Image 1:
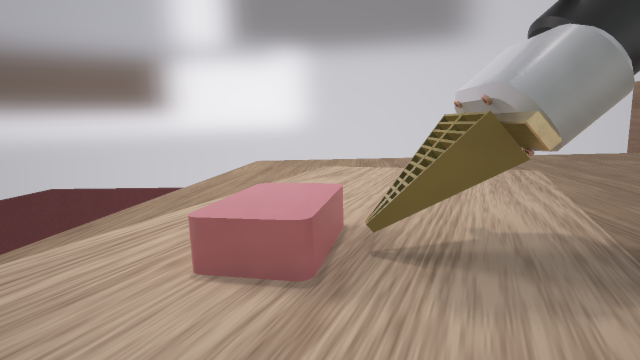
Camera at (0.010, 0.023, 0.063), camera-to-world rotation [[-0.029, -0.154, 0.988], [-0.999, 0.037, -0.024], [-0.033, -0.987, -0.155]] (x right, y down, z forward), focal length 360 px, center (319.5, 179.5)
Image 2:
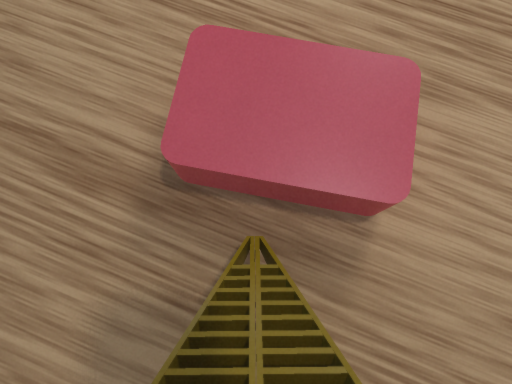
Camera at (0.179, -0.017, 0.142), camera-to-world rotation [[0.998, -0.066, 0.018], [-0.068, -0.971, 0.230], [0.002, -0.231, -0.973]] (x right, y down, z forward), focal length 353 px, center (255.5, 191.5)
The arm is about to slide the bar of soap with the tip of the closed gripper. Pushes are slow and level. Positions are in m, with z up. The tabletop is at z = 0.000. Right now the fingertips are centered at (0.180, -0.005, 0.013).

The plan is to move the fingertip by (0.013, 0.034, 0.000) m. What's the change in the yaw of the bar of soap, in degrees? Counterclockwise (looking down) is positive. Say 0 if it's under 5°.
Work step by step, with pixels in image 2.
The push goes from (254, 241) to (281, 150).
In image 2, it goes mostly up.
The center of mass is at (290, 123).
The push's line passes through the center of mass.
Pushing up, through the center of mass, slides it with almost no turn.
Answer: 0
